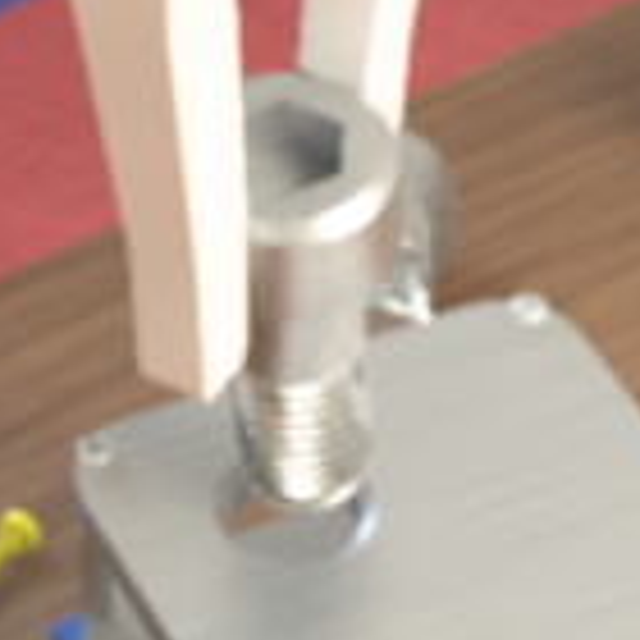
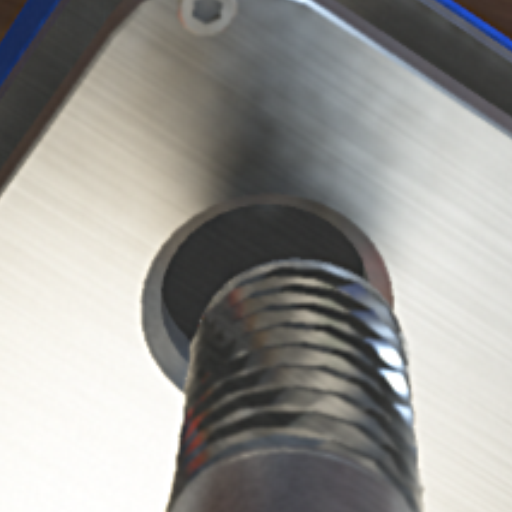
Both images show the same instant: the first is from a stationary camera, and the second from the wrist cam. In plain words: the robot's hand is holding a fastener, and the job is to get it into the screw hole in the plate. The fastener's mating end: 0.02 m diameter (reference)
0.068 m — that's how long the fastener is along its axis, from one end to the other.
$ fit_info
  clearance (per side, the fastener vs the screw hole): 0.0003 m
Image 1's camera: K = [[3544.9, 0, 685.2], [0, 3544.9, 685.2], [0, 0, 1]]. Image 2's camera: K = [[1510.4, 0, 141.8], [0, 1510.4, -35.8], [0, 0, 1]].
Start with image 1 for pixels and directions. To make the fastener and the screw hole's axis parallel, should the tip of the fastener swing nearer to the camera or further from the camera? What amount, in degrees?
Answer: Nearer, 6°
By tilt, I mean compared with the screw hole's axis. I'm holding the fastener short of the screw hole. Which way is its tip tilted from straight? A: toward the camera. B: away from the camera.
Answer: B
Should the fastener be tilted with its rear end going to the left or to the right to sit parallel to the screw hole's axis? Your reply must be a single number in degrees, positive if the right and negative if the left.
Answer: +3
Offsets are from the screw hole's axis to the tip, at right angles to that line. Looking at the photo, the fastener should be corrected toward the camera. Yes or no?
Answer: Yes
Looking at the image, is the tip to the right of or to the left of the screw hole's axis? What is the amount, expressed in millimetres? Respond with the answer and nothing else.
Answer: Right, 1.1 mm
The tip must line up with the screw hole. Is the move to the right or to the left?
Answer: Left
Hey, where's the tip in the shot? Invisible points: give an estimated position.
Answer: (303, 461)
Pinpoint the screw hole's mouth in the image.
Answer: (295, 506)
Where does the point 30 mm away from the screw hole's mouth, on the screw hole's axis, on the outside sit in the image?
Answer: (299, 364)
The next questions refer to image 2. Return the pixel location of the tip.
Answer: (300, 350)
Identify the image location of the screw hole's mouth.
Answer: (266, 310)
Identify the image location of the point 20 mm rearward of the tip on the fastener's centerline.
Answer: (295, 483)
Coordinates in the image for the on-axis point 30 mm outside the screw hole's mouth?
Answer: (297, 505)
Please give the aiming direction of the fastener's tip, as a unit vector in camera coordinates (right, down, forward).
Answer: [0.12, -0.28, 0.95]
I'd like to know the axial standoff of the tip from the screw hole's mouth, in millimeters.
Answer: 7.5 mm
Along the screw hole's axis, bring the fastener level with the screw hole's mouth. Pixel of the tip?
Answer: (292, 309)
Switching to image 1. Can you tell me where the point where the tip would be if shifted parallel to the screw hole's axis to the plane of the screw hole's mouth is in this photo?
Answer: (302, 496)
